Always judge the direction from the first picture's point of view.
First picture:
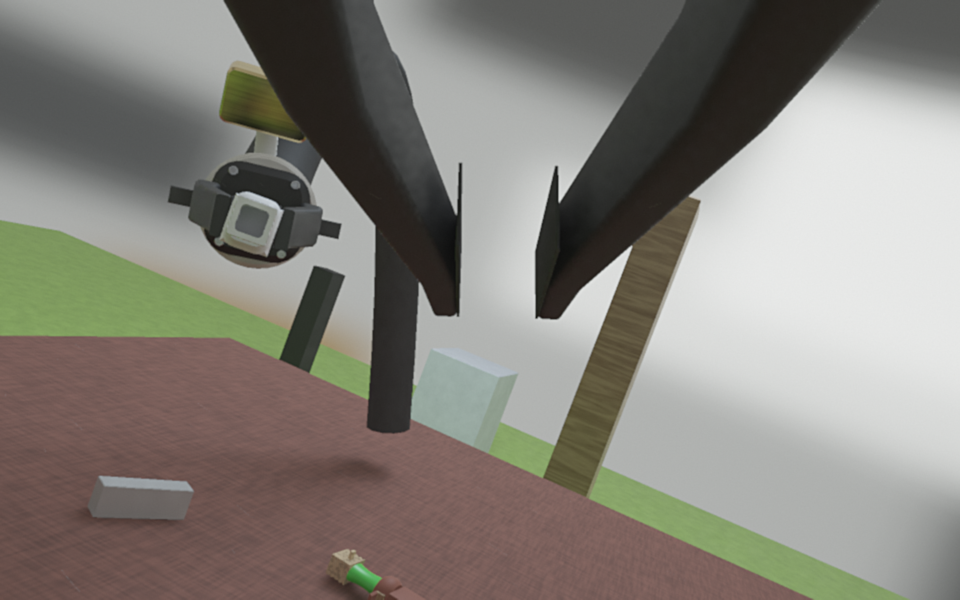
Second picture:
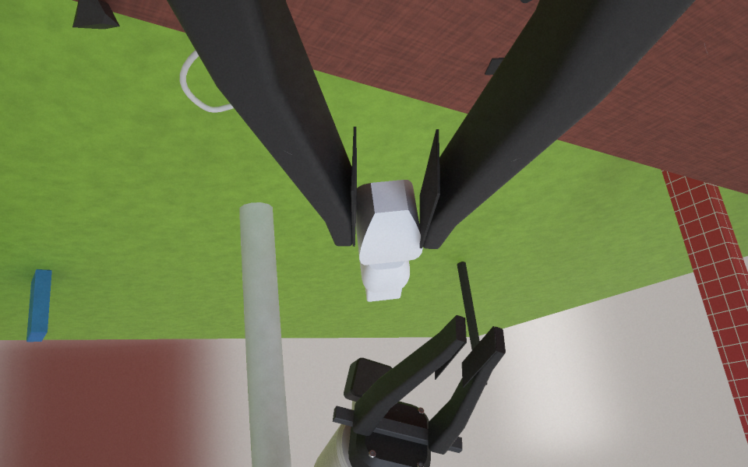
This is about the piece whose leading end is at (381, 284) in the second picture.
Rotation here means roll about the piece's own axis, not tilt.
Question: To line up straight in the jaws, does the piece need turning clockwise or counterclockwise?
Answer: counterclockwise
